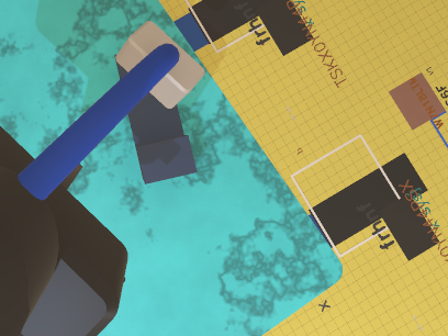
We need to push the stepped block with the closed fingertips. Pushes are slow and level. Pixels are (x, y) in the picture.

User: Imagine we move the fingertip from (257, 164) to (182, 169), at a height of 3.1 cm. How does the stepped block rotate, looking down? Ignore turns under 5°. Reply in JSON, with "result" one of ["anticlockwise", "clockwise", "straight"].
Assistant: {"result": "clockwise"}
